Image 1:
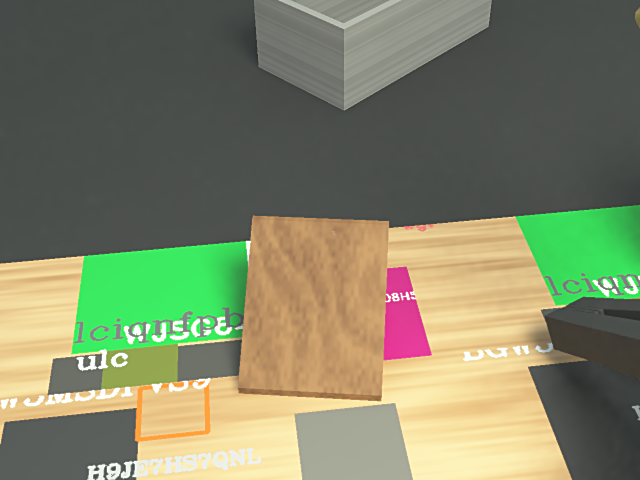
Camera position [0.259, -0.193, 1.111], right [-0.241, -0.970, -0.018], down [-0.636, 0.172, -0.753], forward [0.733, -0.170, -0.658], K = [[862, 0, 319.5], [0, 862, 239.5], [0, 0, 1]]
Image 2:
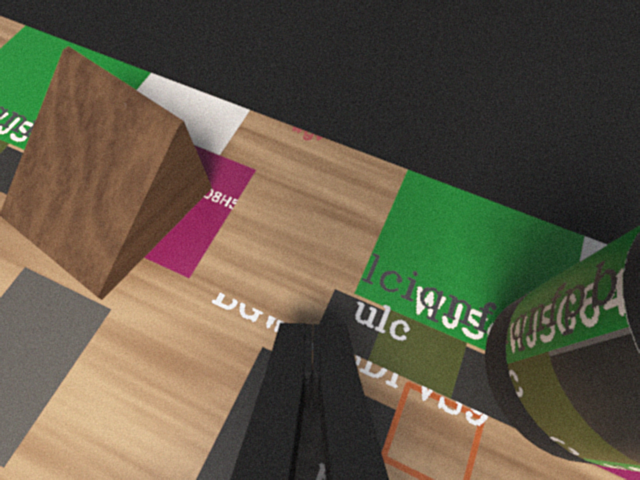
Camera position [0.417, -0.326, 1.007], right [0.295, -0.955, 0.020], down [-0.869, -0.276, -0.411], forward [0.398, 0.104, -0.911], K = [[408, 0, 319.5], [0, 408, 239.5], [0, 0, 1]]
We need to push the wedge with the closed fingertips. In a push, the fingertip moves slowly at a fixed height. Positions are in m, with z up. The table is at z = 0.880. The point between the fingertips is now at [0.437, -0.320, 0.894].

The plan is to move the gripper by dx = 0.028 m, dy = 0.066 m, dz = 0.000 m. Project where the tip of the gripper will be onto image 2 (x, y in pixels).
[141, 191]

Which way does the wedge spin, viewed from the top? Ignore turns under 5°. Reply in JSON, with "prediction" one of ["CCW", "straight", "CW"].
{"prediction": "straight"}

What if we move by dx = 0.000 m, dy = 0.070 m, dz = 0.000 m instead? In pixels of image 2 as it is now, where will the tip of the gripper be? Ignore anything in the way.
[84, 268]

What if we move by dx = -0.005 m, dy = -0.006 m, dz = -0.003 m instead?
[326, 367]

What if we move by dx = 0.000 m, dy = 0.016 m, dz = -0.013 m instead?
[263, 332]

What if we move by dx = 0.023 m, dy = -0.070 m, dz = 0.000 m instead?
[578, 335]

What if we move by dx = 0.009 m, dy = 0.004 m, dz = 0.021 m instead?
[309, 282]

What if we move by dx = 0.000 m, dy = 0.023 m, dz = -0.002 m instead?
[236, 317]
